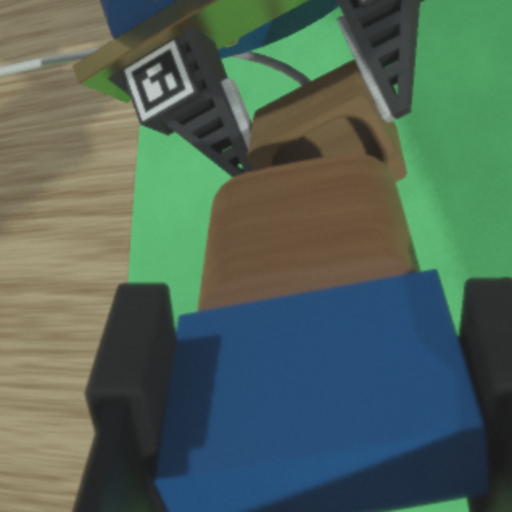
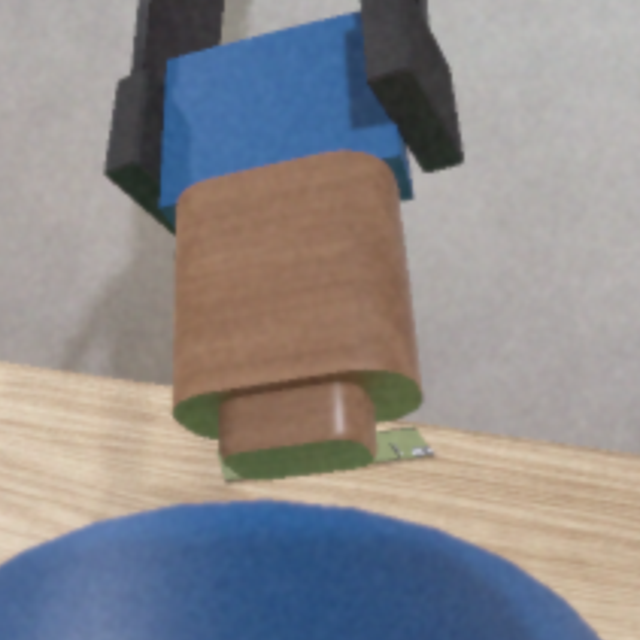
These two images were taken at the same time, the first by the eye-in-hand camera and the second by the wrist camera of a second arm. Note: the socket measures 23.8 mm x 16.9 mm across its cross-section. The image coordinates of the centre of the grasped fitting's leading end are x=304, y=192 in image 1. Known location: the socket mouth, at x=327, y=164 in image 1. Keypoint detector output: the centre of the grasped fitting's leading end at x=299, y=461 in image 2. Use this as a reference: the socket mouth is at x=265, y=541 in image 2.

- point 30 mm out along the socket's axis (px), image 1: x=330, y=236
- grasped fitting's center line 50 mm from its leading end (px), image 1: x=314, y=340
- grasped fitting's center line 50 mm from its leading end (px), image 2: x=286, y=182
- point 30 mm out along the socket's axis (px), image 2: x=269, y=353
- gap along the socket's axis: 11.7 mm
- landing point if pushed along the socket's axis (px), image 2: x=298, y=539
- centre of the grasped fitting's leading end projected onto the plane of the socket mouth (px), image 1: x=305, y=167
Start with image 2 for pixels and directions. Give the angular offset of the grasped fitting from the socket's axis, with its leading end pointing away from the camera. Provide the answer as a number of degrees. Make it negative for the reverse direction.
0
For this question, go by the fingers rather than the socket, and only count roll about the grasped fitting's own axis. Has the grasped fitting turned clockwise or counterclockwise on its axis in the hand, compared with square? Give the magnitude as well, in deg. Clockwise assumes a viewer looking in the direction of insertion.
counterclockwise, 10°
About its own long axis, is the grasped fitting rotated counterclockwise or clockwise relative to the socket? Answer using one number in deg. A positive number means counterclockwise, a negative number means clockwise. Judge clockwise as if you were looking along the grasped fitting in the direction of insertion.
-19
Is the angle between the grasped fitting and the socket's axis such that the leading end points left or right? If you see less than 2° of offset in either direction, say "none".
right
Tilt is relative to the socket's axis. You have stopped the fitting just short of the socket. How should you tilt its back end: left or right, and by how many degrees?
Right, 2°
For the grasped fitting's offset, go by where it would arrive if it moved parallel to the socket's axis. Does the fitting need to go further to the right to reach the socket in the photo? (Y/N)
N
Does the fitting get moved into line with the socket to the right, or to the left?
left
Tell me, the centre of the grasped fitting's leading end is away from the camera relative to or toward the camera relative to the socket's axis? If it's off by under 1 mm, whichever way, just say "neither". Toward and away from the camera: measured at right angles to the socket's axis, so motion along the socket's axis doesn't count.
toward
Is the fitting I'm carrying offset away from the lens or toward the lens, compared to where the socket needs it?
It's offset toward the lens.
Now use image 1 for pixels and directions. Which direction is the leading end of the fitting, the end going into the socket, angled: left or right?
left
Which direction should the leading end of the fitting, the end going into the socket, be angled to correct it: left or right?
right
